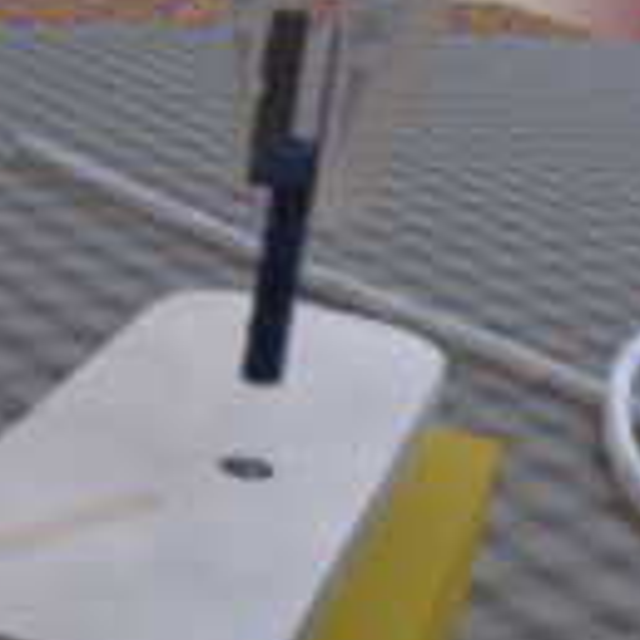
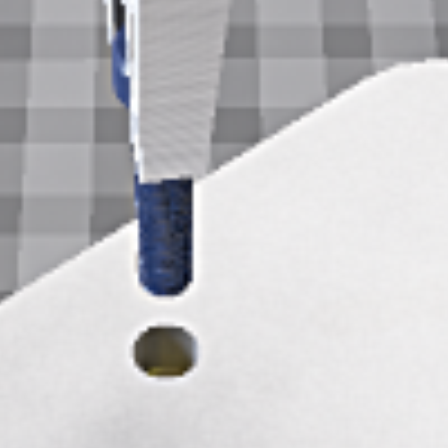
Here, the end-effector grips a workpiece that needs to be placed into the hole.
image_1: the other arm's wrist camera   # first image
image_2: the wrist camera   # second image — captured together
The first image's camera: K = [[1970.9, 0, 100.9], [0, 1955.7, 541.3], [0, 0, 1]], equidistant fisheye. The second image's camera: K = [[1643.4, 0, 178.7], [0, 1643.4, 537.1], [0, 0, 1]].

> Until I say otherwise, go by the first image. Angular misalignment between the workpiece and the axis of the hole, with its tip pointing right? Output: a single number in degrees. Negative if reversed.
0
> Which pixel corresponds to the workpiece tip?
[260, 380]
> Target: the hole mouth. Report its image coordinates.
[246, 468]
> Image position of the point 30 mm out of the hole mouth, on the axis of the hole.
[287, 216]
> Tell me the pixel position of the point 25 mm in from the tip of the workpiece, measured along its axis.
[295, 165]
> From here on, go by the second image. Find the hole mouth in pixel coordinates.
[165, 351]
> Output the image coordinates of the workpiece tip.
[165, 278]
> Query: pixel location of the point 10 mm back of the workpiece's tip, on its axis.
[164, 201]
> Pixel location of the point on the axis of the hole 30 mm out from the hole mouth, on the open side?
[163, 122]
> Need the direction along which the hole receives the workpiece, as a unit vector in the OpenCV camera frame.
[0.00, 0.51, 0.86]
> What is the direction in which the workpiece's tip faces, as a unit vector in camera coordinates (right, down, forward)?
[0.00, 0.51, 0.86]
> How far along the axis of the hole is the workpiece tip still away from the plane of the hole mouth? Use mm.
10.8 mm
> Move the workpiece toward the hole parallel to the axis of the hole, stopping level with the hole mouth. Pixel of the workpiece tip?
[165, 351]
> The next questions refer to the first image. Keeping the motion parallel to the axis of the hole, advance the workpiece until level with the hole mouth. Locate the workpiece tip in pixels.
[246, 468]
